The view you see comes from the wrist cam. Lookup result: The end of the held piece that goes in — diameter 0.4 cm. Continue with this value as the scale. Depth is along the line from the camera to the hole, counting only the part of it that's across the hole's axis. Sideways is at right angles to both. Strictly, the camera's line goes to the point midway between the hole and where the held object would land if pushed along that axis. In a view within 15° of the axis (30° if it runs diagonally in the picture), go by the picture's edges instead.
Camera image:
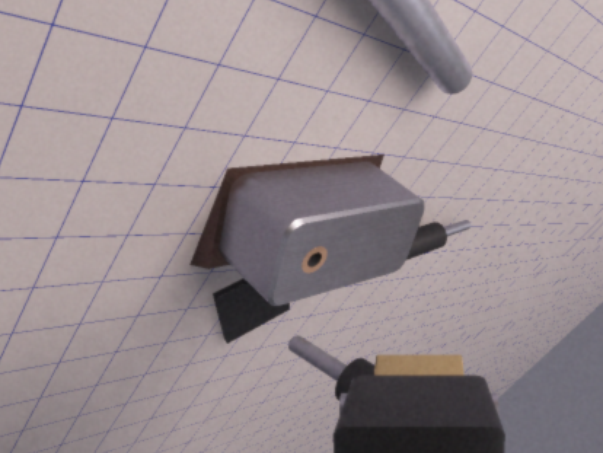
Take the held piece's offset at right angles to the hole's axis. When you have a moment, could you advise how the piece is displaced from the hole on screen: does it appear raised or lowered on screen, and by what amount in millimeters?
Lowered, 17.2 mm
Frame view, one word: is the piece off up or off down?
down
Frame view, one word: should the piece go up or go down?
up
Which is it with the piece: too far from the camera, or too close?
Too close to the camera, 1.4 mm.
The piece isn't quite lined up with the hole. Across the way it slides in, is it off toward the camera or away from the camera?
toward
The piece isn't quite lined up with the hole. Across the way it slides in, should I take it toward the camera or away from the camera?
away
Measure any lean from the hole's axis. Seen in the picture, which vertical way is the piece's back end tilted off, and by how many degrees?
Up, 10°
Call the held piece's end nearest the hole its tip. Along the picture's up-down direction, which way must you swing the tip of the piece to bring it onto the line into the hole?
Upward
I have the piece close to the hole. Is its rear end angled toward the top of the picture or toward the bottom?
Top
